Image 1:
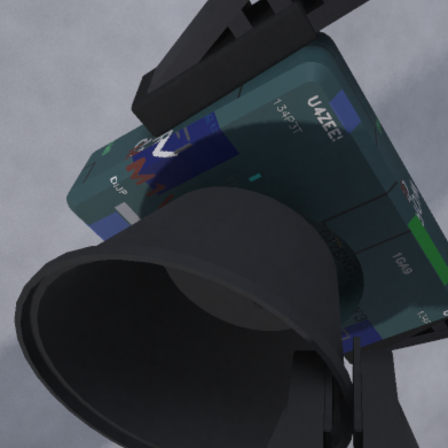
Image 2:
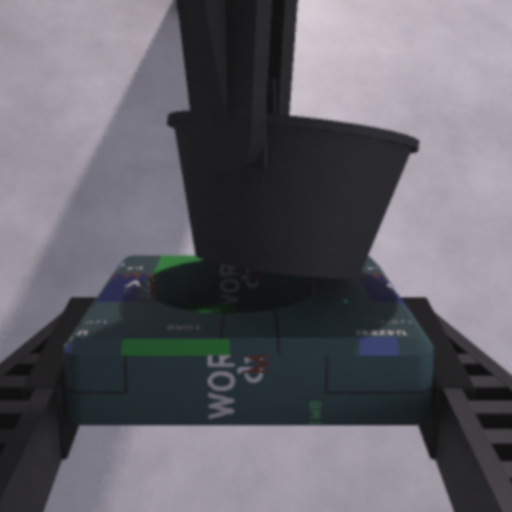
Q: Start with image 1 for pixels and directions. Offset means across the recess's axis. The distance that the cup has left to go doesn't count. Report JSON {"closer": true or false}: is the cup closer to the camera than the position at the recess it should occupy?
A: {"closer": true}
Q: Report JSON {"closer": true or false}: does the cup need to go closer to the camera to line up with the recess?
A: {"closer": false}
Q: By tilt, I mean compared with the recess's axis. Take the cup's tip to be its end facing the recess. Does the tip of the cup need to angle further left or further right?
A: Further left
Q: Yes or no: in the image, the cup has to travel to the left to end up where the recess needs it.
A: No
